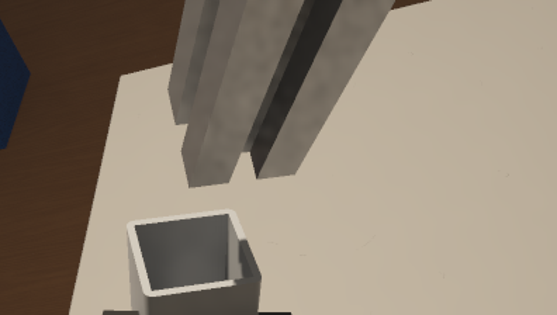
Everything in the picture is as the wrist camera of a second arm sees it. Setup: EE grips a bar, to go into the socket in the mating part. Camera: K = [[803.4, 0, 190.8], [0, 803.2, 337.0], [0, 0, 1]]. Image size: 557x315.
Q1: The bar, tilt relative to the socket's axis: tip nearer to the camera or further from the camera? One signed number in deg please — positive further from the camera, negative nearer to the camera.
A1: 28

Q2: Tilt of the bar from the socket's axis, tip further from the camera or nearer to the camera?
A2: Further

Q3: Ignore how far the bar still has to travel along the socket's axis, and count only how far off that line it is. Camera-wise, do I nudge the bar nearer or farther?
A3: nearer

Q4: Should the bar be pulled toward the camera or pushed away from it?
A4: pulled

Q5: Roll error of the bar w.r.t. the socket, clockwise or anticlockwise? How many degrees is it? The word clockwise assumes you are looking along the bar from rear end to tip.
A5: Anticlockwise, 1 degree

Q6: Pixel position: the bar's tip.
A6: (231, 132)

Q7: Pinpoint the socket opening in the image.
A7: (191, 250)

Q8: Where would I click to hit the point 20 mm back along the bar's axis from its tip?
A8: (263, 43)

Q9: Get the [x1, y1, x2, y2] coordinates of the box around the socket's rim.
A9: [134, 213, 253, 291]

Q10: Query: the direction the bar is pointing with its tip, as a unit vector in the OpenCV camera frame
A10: [-0.14, 0.26, 0.96]

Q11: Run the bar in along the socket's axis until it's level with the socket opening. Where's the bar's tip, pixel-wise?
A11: (224, 248)

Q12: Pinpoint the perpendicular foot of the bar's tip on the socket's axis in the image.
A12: (193, 133)

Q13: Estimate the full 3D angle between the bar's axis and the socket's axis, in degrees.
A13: 29 degrees
